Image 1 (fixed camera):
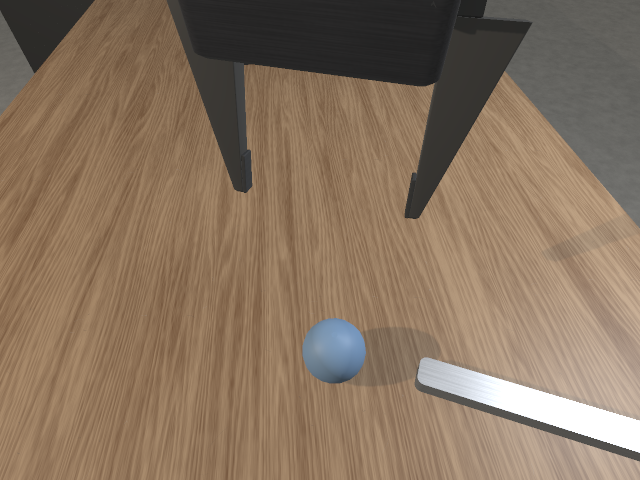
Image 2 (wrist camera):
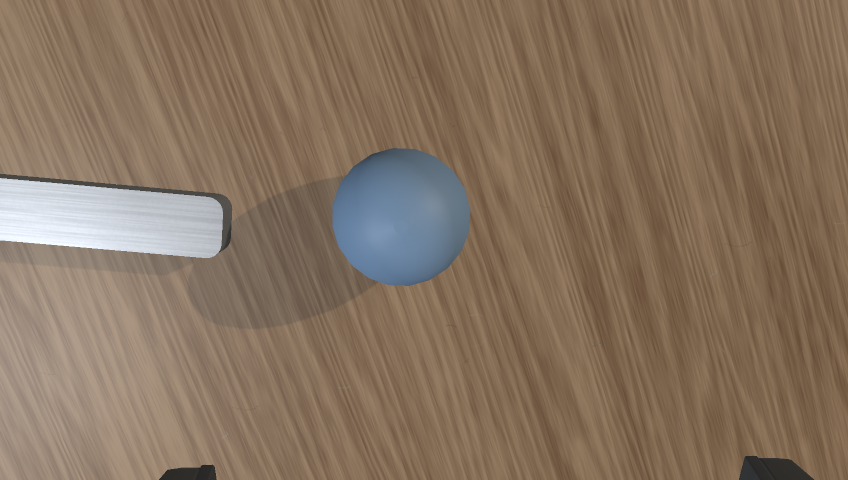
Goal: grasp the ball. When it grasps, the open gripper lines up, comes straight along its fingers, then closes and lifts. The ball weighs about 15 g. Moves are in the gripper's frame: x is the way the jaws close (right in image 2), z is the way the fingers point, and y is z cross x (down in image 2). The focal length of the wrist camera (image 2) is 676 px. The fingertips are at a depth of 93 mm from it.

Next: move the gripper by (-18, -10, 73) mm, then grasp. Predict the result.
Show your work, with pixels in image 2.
Open fingertips: (213, 213) and (527, 211)
Their height above the table: 41 mm
Way in: clear.
Between the pads: nothing. They close 4 mm short of it.
Answer: The fingers miss it, and close on air.
